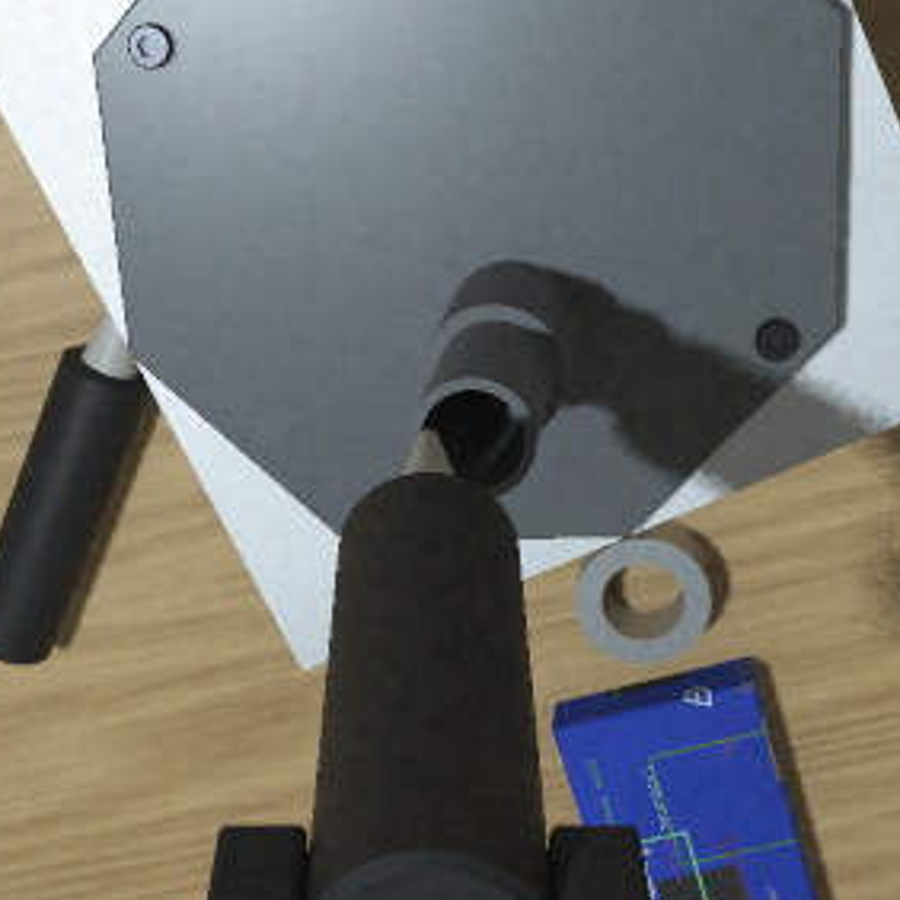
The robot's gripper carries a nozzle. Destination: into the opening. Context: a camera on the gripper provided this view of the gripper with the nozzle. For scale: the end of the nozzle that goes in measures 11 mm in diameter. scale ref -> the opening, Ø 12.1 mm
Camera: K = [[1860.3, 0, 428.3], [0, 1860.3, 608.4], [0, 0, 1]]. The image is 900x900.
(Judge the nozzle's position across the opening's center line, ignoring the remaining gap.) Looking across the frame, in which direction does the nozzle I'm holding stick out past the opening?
To the left.

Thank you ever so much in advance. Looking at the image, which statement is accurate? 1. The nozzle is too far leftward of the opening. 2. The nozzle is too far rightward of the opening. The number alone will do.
1

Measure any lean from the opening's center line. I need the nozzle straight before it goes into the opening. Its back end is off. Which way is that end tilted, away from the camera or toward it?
Away from the camera.

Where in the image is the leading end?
[428, 438]

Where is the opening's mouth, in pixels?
[472, 440]

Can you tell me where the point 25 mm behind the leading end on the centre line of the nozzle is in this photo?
[428, 534]

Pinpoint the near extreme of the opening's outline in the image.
[490, 393]

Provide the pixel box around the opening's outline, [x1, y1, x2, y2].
[420, 389, 524, 490]

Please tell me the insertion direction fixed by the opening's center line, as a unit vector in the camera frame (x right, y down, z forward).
[0.12, -0.36, 0.92]

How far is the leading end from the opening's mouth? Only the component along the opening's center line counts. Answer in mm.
0 mm

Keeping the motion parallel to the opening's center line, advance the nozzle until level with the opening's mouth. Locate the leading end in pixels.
[429, 437]

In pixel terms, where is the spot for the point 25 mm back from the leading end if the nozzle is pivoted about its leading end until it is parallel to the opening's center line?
[400, 506]

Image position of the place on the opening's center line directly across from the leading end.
[472, 441]
